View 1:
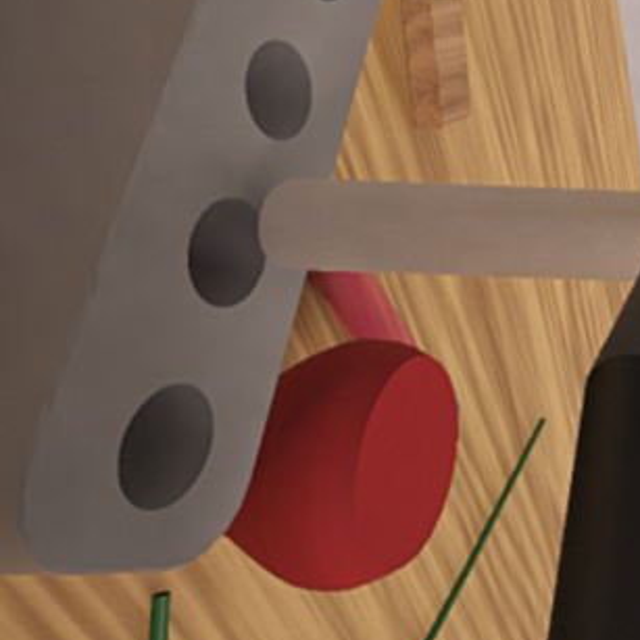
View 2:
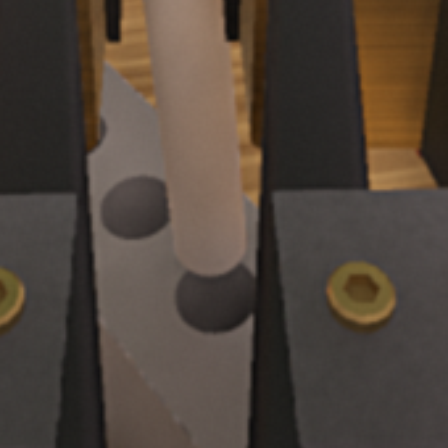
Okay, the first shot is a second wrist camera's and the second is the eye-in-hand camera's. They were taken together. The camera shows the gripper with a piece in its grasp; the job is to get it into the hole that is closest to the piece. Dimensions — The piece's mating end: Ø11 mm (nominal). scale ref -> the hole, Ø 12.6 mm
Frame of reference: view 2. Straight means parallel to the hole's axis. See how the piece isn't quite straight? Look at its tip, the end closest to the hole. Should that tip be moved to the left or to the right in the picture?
Right
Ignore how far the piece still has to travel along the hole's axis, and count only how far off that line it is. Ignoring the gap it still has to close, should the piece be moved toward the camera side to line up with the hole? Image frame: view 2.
Yes
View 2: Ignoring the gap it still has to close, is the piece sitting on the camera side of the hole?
No
